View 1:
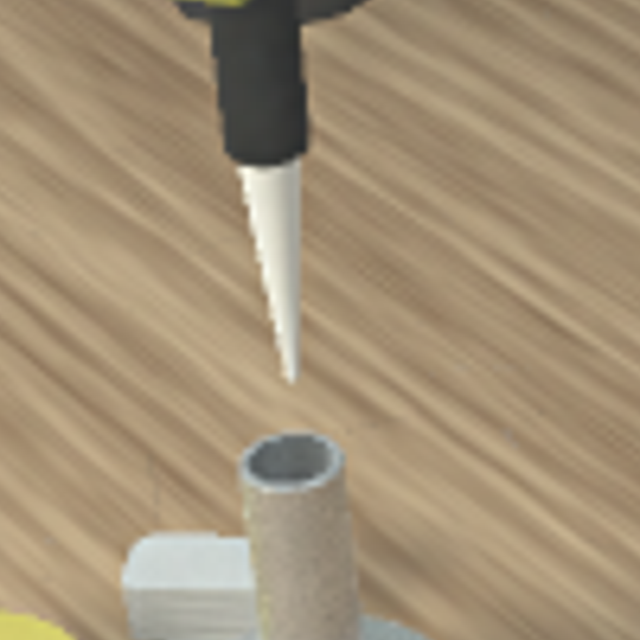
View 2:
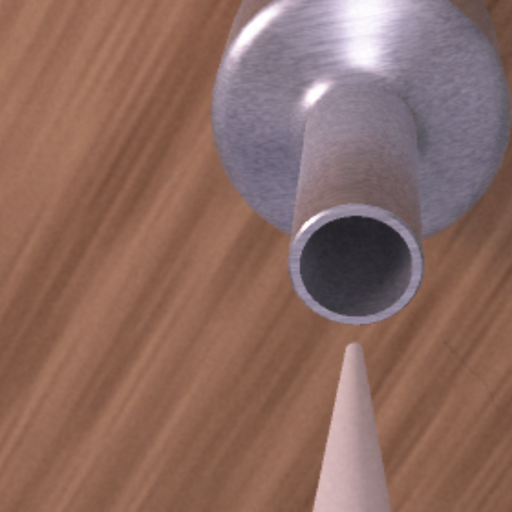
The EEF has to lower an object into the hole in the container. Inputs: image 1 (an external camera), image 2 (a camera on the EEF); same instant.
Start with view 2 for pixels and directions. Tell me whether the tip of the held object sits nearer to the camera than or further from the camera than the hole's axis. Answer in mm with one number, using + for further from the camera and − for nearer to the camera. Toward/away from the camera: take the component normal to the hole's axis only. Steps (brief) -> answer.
View 2: tip at (354, 350), hole at (356, 266)
View 1: tip at (293, 378), hole at (291, 459)
Let g be the gap along the axis, d the offset away from view 2's camera, and s the offset to the right in view 2
s ≈ 0.1 mm
In view 2 it looks 10.3 mm out along the axis: 0.48 g + 0.88 d = 10.3
In view 1 it looks 13.8 mm out along the axis: 0.84 g - 0.3 d + 0.46 s = 13.8
Solving: g = 17.2 mm, d = 2.3 mm
Answer: 2.3

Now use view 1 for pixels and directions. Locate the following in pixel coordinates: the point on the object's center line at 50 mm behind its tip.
(265, 121)

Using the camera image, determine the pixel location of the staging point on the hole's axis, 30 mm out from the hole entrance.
(273, 313)

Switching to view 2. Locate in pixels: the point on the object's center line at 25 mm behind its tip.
(352, 474)

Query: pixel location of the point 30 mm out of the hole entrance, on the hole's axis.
(351, 391)

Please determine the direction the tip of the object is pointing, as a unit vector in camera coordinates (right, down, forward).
[-0.01, -0.34, 0.94]

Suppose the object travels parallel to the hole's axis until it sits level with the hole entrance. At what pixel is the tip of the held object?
(356, 282)

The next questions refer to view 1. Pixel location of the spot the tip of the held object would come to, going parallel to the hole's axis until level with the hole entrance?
(302, 462)
